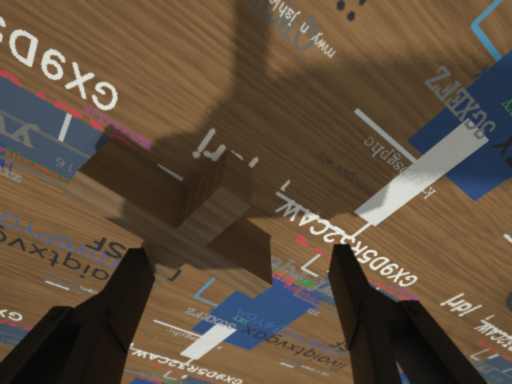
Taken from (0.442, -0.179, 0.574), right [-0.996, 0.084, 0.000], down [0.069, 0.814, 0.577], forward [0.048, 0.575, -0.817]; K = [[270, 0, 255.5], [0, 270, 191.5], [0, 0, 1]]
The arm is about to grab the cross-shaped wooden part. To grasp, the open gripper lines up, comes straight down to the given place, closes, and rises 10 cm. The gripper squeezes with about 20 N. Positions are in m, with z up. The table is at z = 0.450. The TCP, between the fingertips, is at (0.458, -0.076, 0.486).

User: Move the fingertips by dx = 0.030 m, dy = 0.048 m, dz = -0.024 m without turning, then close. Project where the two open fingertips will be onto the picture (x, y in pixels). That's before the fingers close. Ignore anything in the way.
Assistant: (140, 285) and (272, 283)

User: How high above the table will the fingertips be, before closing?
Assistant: 0.013 m

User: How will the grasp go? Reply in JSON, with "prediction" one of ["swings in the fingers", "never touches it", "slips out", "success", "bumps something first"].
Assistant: {"prediction": "never touches it"}

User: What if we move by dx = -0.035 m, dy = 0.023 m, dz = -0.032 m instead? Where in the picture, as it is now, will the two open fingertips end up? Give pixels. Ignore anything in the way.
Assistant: (232, 244) and (373, 242)

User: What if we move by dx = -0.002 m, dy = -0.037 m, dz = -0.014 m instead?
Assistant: (138, 184) and (333, 180)
